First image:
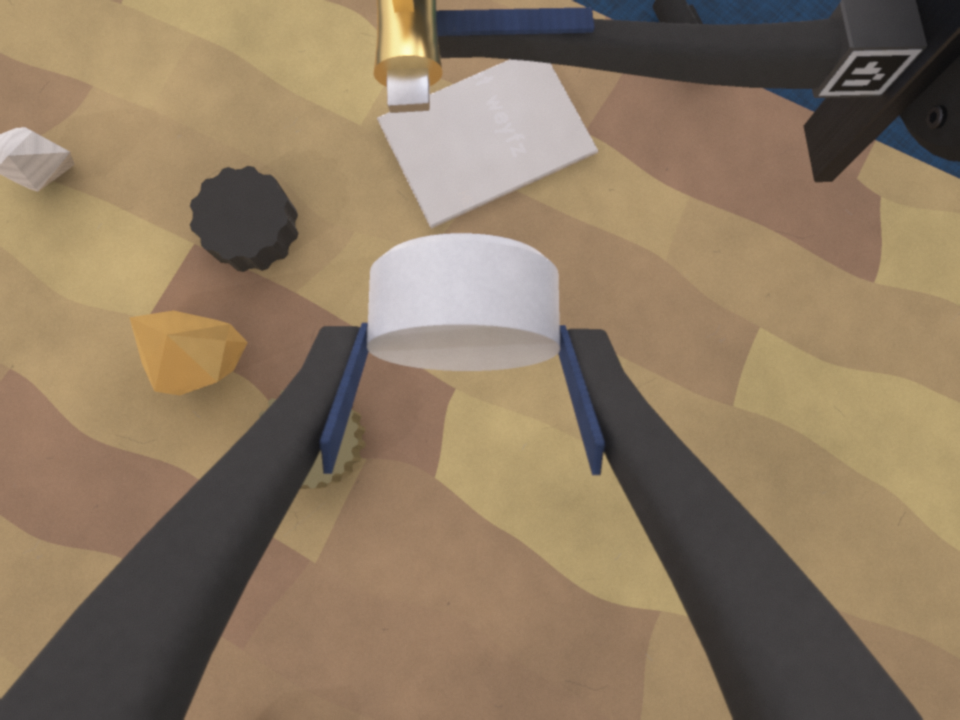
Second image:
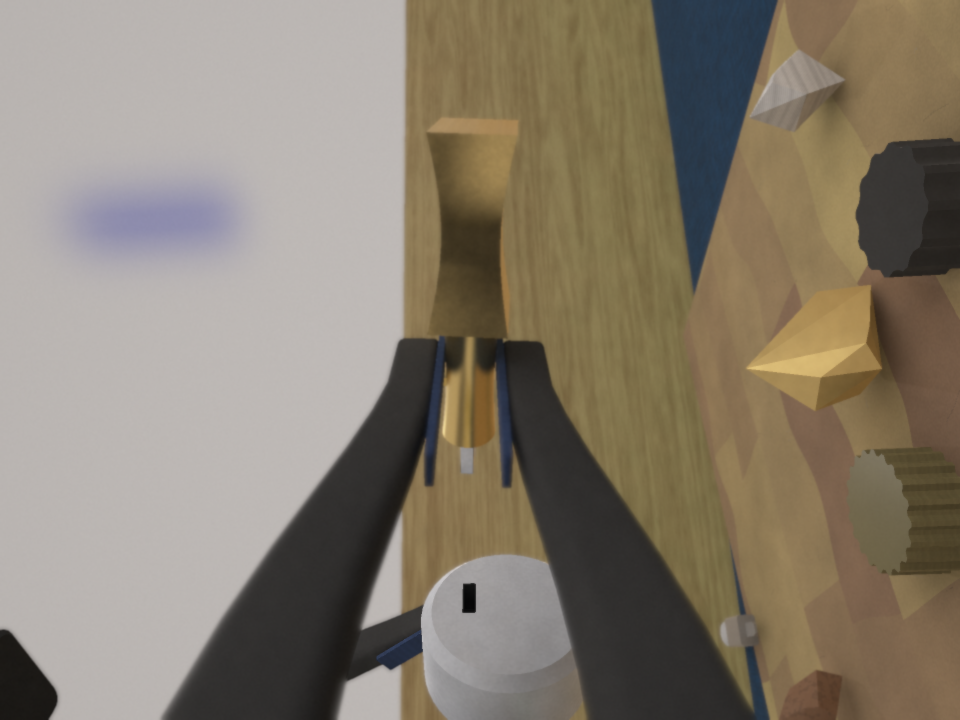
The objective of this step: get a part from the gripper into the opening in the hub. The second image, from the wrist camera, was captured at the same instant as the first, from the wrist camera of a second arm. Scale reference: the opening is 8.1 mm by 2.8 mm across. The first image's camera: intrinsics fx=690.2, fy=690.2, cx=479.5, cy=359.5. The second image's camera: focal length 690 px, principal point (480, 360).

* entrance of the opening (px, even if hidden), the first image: (448, 250)
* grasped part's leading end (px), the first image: (409, 108)
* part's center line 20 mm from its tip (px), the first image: (406, 20)
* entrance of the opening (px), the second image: (469, 597)
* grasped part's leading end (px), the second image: (468, 463)
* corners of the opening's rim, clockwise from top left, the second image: (462, 583), (475, 583), (475, 612), (462, 613)
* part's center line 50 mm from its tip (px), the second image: (474, 213)
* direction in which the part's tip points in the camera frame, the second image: [-0.03, 0.91, 0.42]
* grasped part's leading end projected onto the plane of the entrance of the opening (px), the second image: (470, 570)
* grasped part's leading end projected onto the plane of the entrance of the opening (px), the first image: (404, 250)
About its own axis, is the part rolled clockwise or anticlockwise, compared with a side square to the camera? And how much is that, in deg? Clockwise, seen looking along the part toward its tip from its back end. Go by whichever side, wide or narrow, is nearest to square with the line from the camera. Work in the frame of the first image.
clockwise, 7°
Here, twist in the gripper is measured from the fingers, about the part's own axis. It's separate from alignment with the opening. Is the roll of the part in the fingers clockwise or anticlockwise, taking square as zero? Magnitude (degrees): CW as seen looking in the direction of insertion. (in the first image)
clockwise, 3°
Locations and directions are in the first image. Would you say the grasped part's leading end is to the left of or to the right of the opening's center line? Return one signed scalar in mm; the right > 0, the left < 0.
-7.8
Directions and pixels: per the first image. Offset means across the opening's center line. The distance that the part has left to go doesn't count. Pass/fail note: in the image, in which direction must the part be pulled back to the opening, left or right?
Right
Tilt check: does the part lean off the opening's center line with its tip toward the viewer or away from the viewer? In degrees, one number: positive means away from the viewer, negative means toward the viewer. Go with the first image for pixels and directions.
-2
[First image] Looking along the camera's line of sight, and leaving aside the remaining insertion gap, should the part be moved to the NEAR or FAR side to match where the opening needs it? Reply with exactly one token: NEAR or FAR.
NEAR
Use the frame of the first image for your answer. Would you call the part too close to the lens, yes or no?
No
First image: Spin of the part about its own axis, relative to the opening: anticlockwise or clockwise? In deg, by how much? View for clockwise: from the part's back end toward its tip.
clockwise, 3°
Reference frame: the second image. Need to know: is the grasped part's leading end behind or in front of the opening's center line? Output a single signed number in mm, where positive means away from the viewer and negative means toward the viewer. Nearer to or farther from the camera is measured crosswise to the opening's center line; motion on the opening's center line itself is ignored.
7.9
